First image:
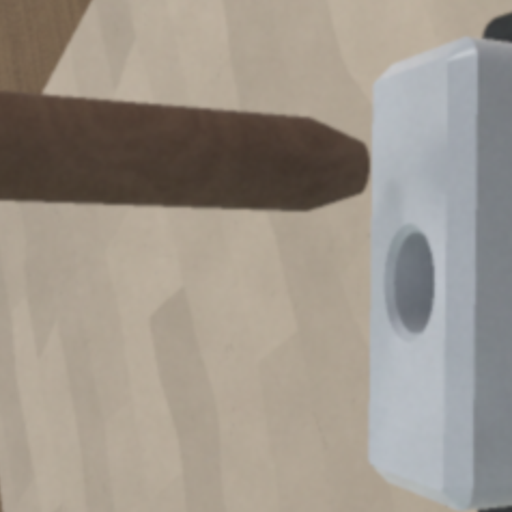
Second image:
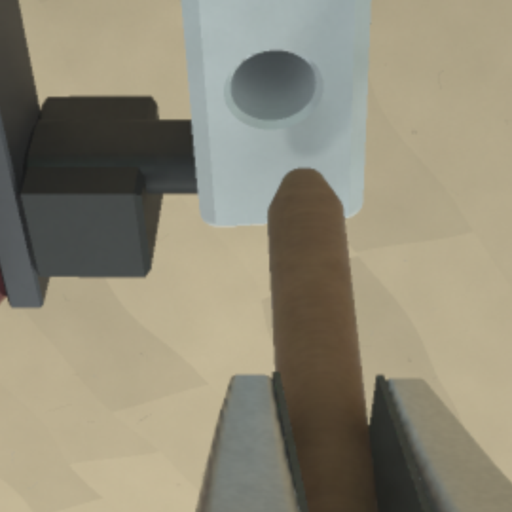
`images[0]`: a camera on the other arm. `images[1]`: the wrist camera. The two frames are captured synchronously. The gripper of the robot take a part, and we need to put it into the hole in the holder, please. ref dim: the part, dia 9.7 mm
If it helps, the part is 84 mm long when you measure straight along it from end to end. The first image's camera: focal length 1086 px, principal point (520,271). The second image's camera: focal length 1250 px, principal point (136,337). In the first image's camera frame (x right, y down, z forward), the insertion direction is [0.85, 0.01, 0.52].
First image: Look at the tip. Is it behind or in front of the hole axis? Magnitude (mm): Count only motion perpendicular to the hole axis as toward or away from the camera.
Behind, 3.8 mm
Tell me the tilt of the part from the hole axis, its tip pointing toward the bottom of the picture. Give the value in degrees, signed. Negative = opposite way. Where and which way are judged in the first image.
0
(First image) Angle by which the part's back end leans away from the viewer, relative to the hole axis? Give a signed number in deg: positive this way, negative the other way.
-1
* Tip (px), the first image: (358,167)
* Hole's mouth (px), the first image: (408,282)
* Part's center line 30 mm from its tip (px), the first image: (51,149)
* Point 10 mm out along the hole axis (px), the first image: (317,282)
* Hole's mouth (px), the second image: (273,90)
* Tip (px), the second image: (302,184)
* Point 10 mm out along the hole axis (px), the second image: (278,141)
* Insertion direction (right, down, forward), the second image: [0.02, -0.74, 0.67]
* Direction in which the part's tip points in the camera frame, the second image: [0.04, -0.74, 0.68]
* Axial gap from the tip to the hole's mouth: 4.3 mm
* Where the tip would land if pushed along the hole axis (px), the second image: (300,162)
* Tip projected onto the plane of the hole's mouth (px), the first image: (396,170)
